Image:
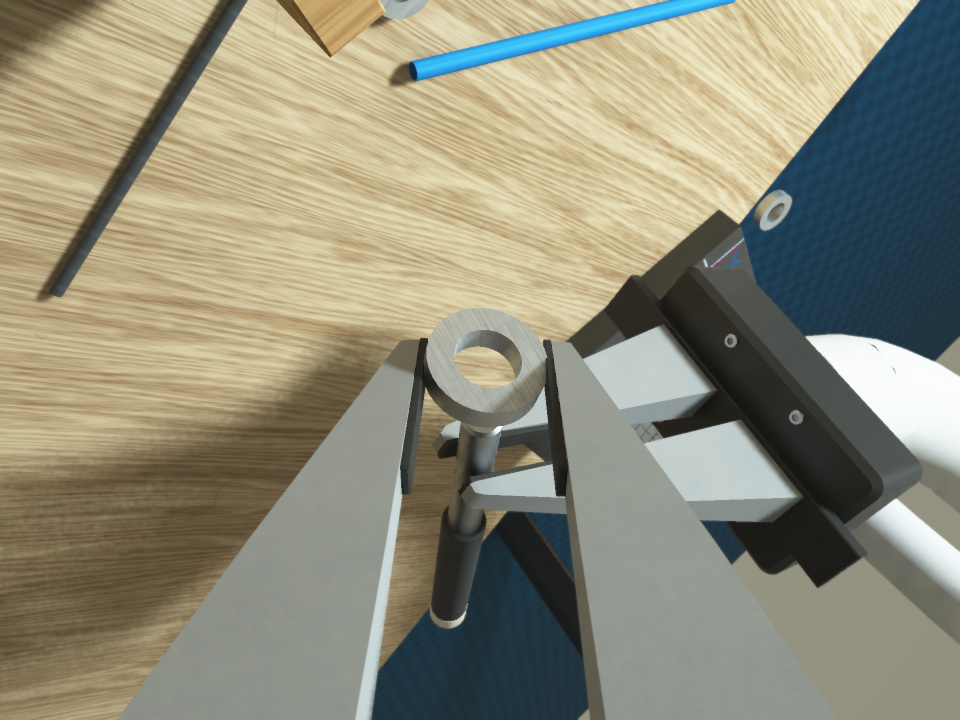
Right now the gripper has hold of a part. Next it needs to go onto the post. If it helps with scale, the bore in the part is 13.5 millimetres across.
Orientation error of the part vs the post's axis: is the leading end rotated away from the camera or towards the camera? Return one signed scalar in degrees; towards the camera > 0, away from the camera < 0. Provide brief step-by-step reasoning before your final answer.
Leading end at (482, 374)
10 mm back along its center line: (492, 347)
If it were straight, that would be at (486, 345)
The difference has a component of 0.7 px towards the camera
At about 4.21 px/mm, that's 0.7 / 4.21 = 0.2 mm
Its back end leans asin(0.2 / 10) = 1° that way, so its leading end points away from the camera
Answer: -1
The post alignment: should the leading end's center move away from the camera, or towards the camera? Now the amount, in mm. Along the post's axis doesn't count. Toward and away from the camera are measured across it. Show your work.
Leading end at (482, 374), post at (482, 417)
Gap along the axis ≈ 24.2 mm
Pushed straight on, it lands at (472, 434)
Its miss has a component of 18.6 px towards the camera
Scale that way ≈ 3.79 px/mm
Offset = 18.6 / 3.79 = 4.9 mm
Answer: 4.9 mm away
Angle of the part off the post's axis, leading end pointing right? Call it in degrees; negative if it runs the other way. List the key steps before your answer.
Leading end at (482, 374)
10 mm back along its center line: (492, 347)
If it were straight, that would be at (486, 345)
The difference has a component of 5.8 px right
At about 5.24 px/mm, that's 5.8 / 5.24 = 1.1 mm
Its back end leans asin(1.1 / 10) = 6° that way, so its leading end points left
Answer: -6
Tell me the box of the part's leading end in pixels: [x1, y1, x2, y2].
[422, 325, 539, 428]
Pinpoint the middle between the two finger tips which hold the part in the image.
(485, 350)
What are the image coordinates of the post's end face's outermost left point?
(465, 414)
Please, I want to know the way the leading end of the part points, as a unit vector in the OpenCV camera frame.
[-0.20, 0.54, 0.82]
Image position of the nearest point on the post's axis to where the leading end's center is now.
(493, 356)
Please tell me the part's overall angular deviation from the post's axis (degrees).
6
